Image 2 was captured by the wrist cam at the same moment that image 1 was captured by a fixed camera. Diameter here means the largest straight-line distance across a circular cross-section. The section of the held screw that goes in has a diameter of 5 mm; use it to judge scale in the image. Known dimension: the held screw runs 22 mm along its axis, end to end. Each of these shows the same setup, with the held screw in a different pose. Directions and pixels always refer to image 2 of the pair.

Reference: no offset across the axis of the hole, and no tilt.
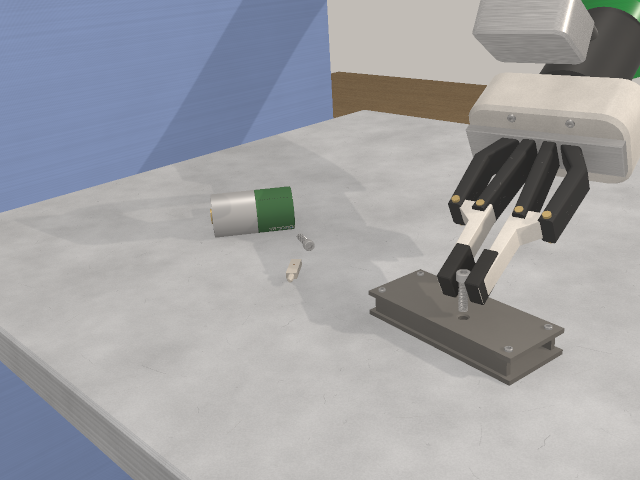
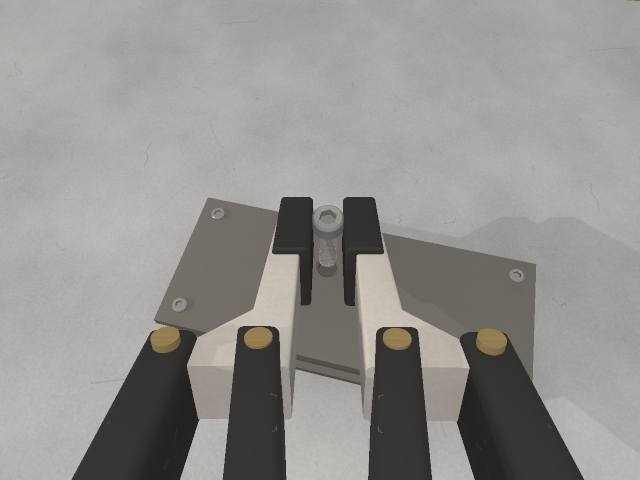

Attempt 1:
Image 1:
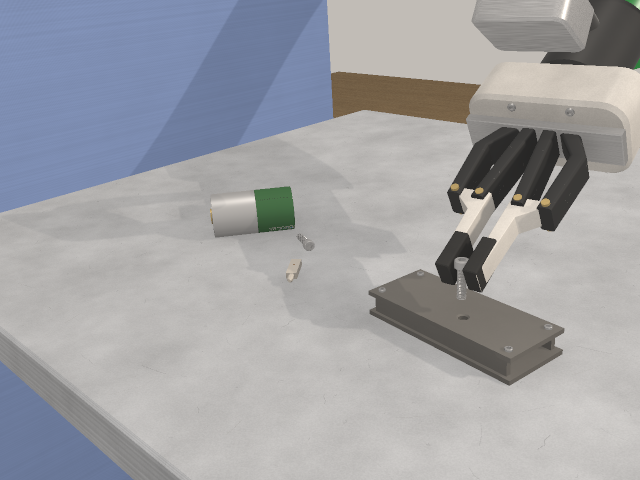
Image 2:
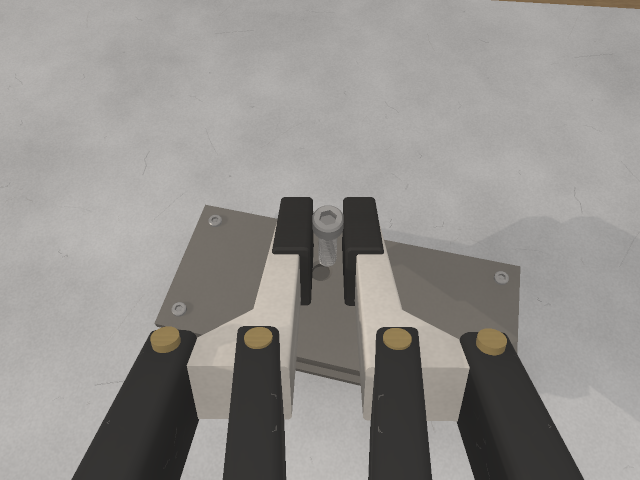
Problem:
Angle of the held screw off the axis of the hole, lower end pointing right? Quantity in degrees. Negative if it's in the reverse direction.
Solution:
0

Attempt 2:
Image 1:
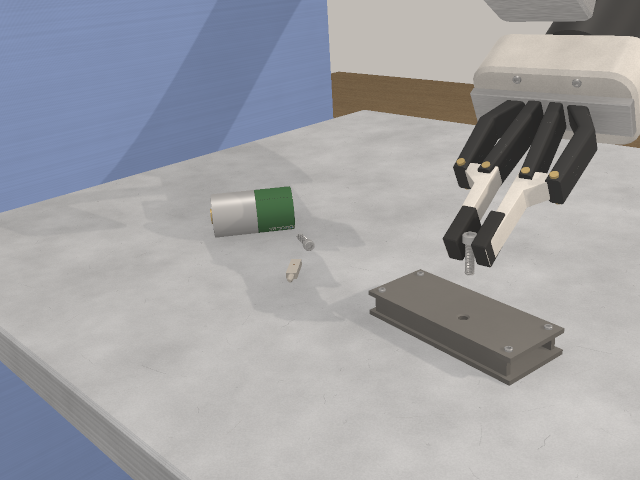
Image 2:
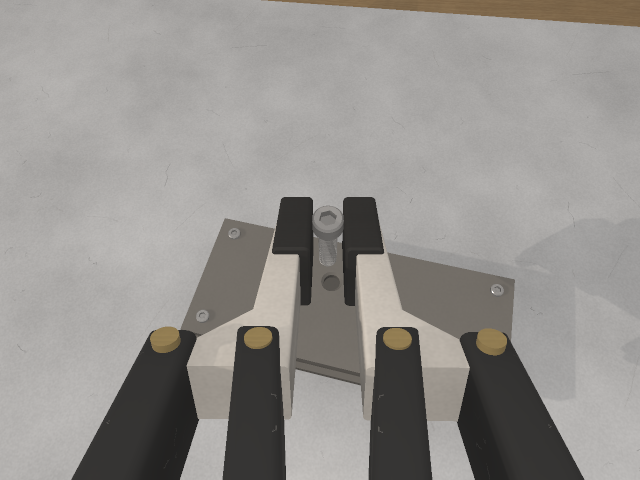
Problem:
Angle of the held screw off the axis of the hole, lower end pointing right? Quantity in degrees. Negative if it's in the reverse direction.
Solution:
0

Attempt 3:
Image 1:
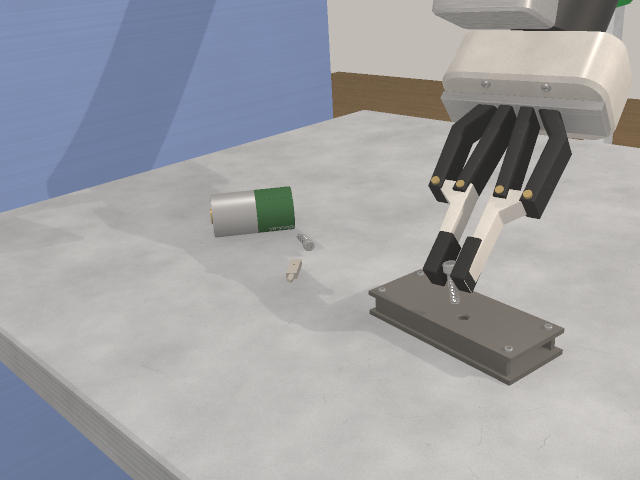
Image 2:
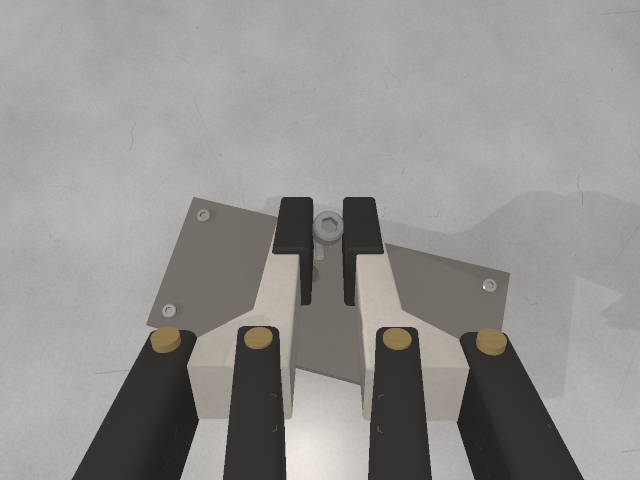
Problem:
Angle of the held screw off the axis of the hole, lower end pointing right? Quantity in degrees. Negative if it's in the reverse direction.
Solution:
-8

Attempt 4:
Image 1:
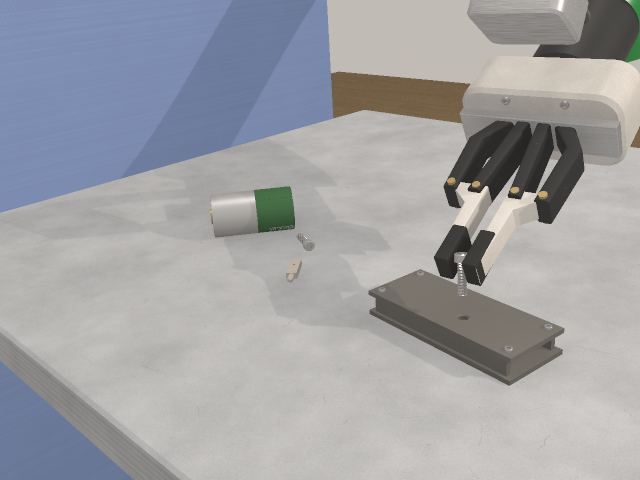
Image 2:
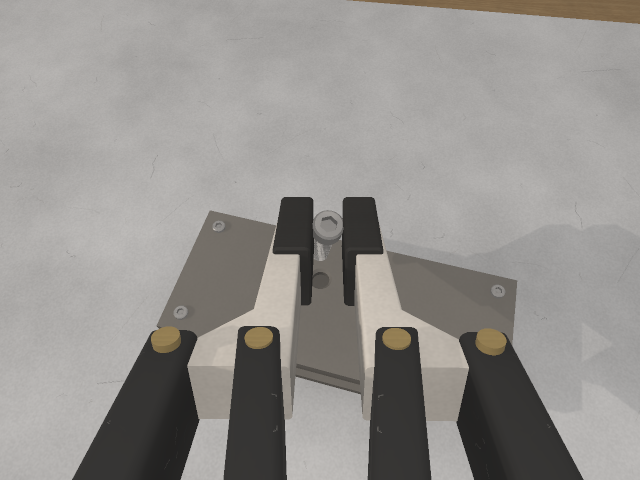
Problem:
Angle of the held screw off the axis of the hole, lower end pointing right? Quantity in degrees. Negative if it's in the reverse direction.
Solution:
-6

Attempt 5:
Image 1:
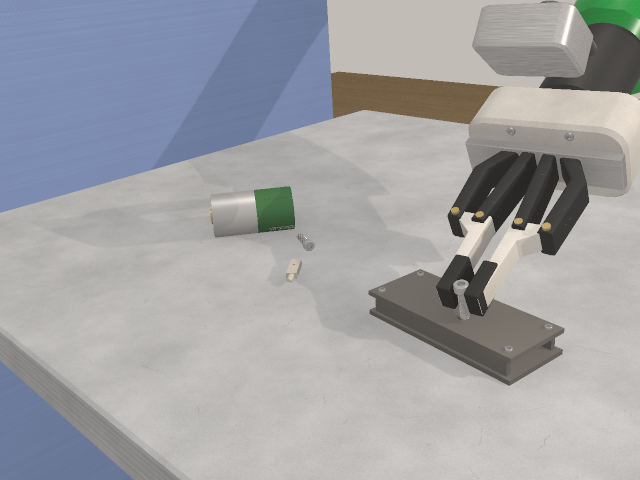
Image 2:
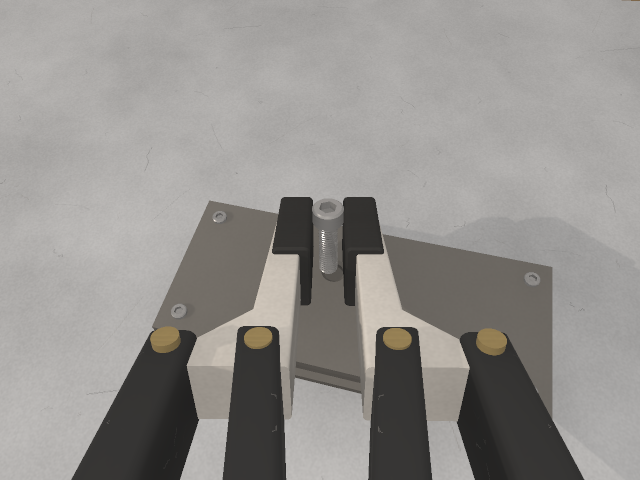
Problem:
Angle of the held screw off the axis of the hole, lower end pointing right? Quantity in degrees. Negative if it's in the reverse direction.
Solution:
0
